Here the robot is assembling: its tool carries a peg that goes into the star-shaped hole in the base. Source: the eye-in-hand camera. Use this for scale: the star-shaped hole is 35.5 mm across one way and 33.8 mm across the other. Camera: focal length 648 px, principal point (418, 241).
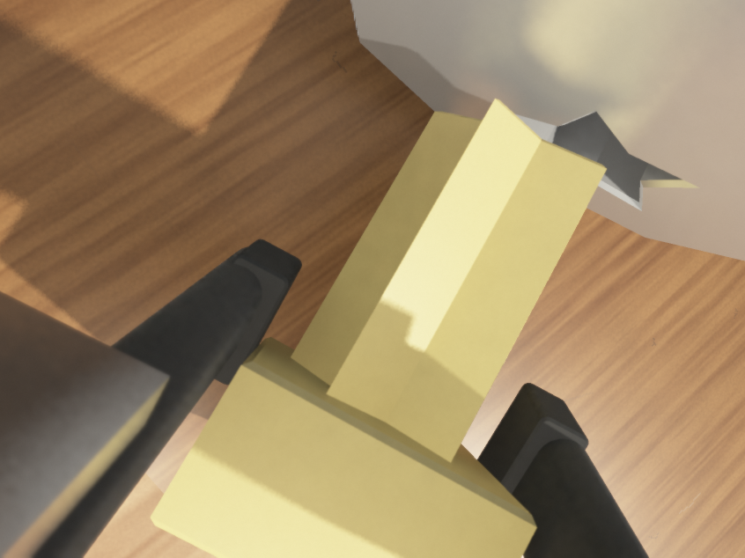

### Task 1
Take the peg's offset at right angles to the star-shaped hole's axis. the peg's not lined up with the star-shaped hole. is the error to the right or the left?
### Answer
to the left

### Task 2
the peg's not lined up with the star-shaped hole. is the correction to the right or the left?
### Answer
to the right

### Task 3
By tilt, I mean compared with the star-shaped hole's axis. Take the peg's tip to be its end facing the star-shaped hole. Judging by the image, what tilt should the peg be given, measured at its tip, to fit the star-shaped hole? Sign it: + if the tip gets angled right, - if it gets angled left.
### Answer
-2°

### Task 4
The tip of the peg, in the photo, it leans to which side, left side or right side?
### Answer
right

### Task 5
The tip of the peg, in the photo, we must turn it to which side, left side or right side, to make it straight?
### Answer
left

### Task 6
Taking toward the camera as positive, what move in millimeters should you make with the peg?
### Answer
-5 mm

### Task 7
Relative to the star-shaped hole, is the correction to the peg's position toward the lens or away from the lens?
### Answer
Away from the lens

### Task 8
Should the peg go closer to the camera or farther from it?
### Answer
Farther

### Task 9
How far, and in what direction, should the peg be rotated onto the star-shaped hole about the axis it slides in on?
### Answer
12 degrees clockwise

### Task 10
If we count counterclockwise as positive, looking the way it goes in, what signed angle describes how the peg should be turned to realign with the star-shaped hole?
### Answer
-12°

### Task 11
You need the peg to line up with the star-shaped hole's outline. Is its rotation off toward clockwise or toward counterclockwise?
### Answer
It's off toward counterclockwise.
